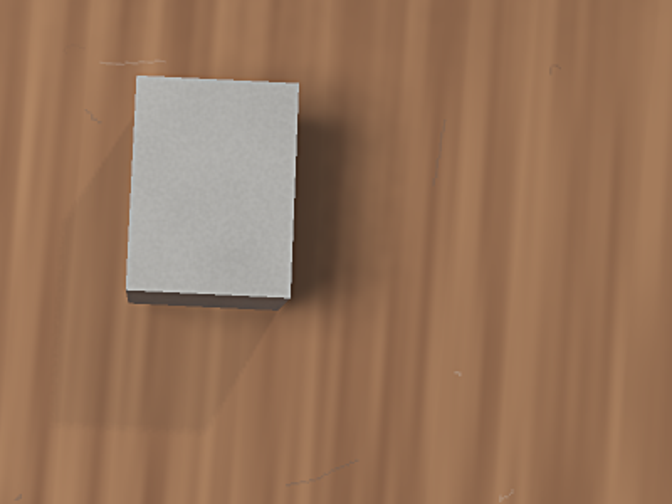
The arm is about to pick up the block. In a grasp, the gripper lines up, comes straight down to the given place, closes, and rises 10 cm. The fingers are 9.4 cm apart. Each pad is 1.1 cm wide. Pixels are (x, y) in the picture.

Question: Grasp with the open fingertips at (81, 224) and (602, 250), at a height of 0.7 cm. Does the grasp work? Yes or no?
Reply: Yes
